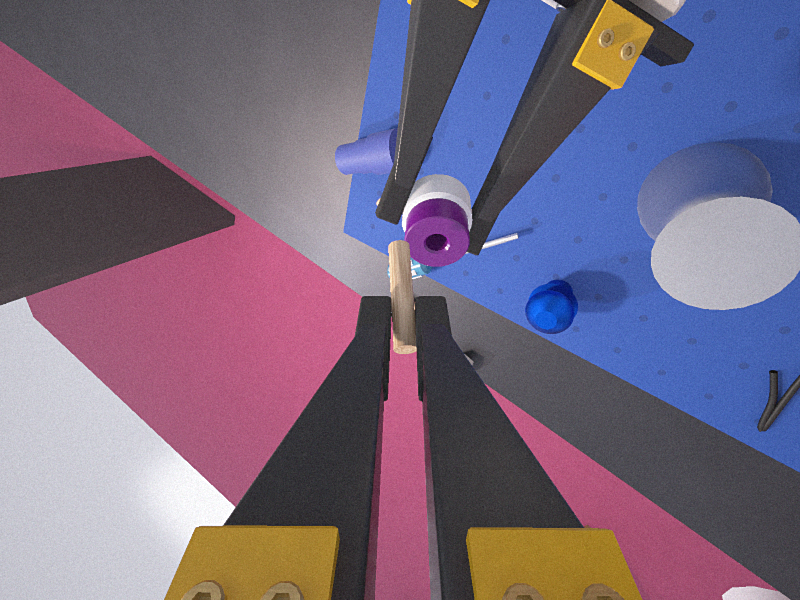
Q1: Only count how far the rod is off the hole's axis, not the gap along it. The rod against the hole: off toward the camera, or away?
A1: toward the camera

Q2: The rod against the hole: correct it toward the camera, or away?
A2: away

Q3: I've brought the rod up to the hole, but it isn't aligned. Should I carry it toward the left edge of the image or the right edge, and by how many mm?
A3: The right edge, 12.0 mm

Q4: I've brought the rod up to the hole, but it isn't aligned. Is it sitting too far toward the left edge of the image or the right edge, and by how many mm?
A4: The left edge, 12.0 mm

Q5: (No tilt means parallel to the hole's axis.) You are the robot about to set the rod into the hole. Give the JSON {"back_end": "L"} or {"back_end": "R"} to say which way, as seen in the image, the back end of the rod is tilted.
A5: {"back_end": "R"}

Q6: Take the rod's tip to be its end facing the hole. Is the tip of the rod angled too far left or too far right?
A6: Too far left

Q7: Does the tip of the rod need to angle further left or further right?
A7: Further right

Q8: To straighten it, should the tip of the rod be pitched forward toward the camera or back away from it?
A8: The tip should be pitched back away from the camera.

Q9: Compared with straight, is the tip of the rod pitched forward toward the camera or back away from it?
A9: The tip is pitched forward toward the camera.

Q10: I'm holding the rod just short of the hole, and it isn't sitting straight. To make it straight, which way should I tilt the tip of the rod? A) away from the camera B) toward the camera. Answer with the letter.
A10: A
